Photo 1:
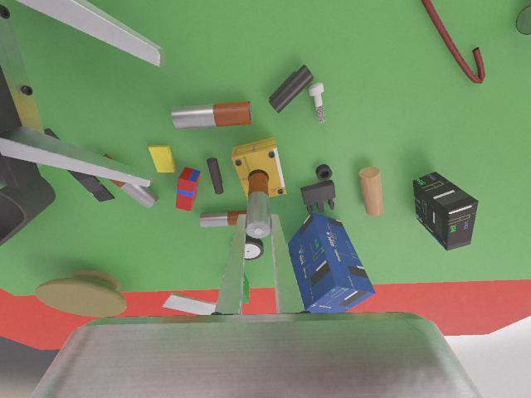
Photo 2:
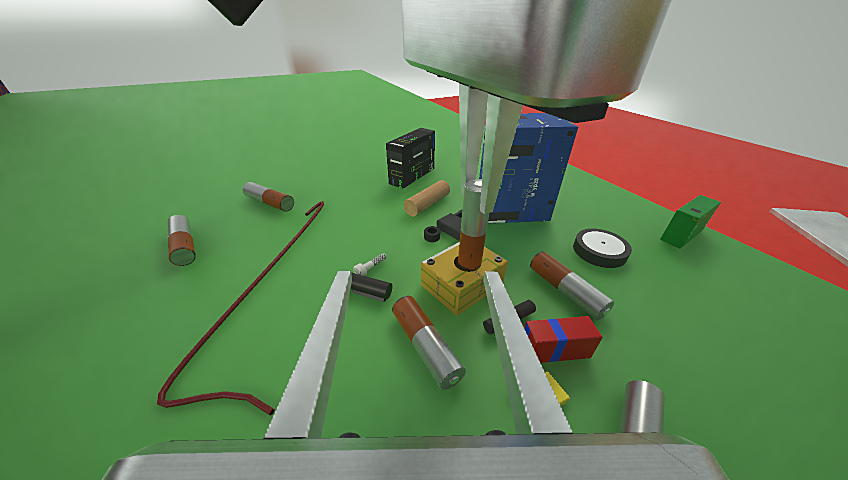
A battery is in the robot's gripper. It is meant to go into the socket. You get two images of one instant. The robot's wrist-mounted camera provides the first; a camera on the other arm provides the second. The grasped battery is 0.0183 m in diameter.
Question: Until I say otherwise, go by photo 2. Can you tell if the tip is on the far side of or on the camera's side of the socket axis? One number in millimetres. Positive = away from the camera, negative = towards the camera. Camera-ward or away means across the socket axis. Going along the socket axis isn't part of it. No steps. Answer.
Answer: 1

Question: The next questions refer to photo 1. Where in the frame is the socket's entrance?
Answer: (258, 178)

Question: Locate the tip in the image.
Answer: (258, 180)

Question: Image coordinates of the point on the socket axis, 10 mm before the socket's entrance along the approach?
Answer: (258, 184)

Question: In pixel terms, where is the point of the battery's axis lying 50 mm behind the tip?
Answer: (258, 215)

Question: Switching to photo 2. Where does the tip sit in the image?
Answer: (469, 261)

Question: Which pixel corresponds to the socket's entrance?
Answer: (467, 262)

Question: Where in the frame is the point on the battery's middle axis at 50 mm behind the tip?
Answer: (476, 205)

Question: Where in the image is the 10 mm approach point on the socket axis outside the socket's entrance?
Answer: (468, 252)

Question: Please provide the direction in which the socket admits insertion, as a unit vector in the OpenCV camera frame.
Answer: [-0.01, 0.79, 0.61]

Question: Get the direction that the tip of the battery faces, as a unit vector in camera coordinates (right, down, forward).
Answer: [0.00, 0.79, 0.61]

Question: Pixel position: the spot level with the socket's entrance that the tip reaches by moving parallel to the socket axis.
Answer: (469, 262)

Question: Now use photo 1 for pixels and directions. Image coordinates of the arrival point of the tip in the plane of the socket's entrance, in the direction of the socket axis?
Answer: (258, 180)
